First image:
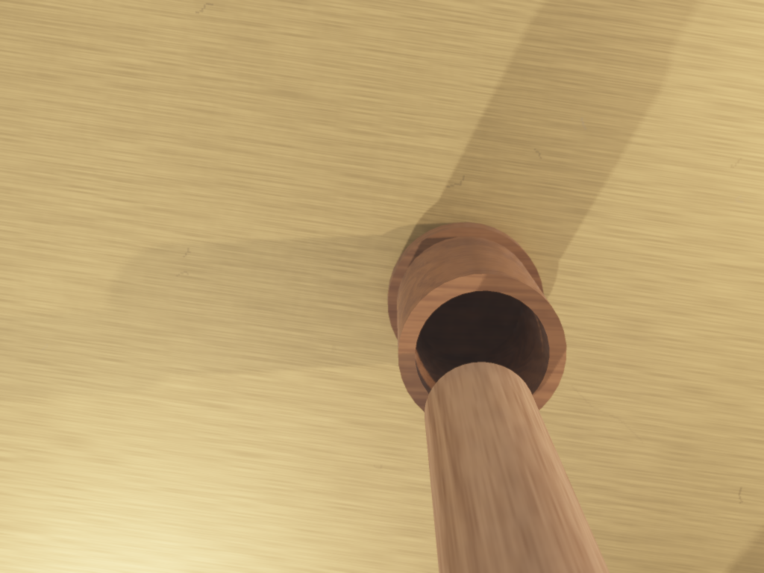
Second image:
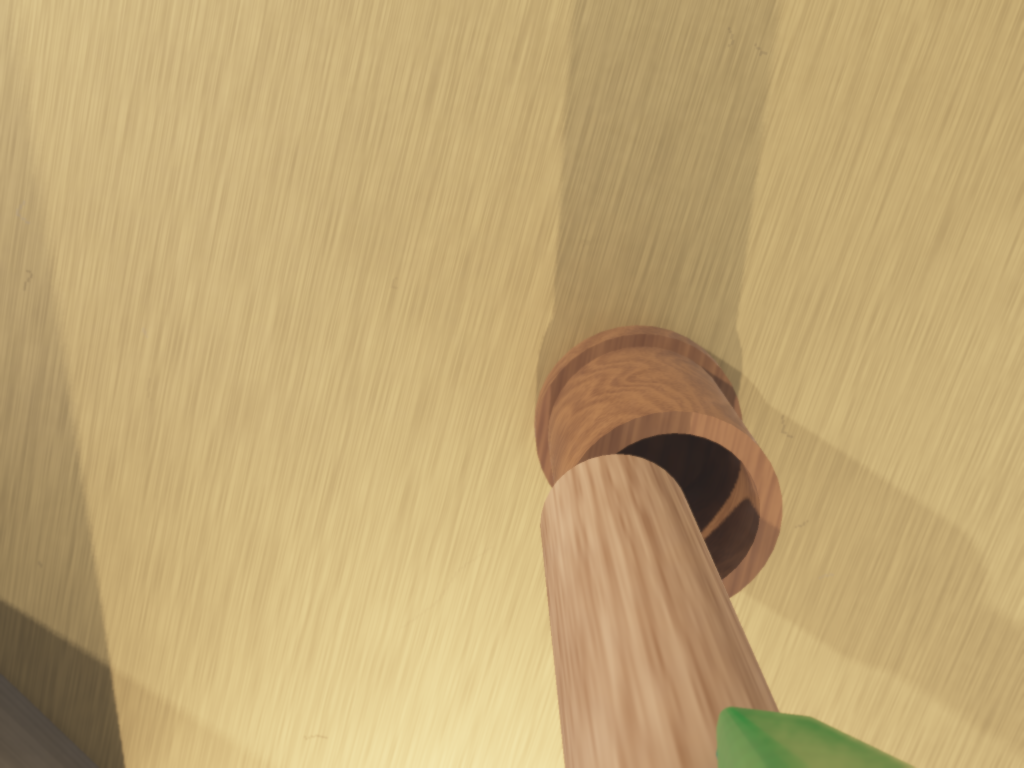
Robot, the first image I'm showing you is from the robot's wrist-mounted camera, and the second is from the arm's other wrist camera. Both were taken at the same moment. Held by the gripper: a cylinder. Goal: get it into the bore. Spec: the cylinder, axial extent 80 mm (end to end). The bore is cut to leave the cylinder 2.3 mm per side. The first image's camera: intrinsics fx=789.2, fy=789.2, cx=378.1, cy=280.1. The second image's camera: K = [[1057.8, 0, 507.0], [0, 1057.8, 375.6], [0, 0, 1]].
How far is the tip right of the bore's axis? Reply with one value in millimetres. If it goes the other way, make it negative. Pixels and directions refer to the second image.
-7.2

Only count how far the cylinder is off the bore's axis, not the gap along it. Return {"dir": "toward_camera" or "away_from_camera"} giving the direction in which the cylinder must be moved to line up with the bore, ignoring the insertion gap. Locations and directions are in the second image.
{"dir": "away_from_camera"}
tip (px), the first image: (479, 414)
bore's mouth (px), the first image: (482, 355)
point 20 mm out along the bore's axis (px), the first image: (496, 400)
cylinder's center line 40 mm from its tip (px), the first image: (515, 551)
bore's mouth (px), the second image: (671, 516)
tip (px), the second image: (614, 524)
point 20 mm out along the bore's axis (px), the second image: (699, 589)
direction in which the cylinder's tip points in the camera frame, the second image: [-0.01, -0.29, 0.96]
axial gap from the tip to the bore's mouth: 6.2 mm
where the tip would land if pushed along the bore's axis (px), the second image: (609, 504)
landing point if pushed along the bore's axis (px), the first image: (475, 399)

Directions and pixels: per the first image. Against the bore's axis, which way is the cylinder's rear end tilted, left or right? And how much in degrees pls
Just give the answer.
0.0°
